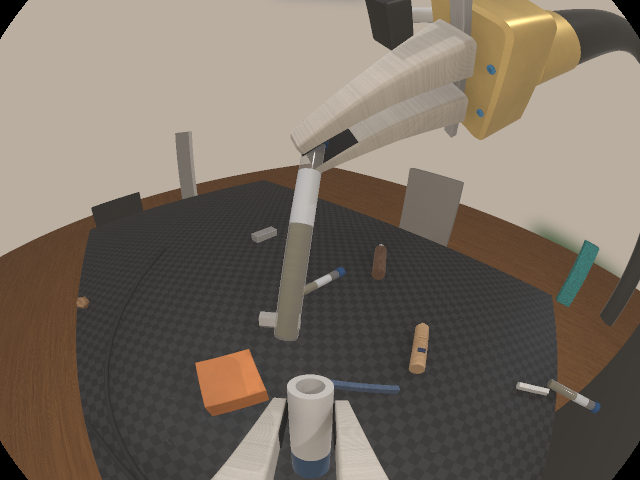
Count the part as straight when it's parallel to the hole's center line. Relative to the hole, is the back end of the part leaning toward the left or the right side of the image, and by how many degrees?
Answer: Toward the right side, 8 degrees
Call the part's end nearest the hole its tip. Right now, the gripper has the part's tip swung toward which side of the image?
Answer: Left
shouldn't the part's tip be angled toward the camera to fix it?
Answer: no
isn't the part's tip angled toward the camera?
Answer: yes
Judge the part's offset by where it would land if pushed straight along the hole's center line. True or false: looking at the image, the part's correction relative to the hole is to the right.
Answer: True
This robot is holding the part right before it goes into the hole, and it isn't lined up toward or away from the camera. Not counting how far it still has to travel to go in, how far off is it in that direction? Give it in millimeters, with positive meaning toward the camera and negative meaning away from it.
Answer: -1.9 mm
